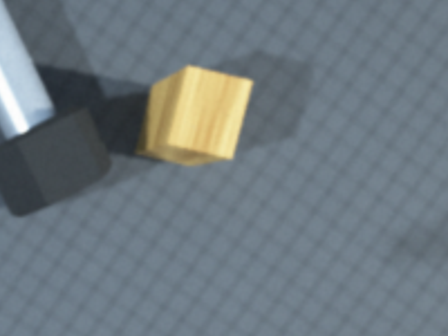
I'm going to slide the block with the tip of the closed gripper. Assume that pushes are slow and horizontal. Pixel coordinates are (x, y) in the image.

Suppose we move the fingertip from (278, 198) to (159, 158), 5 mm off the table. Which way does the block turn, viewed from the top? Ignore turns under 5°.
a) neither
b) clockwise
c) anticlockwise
b
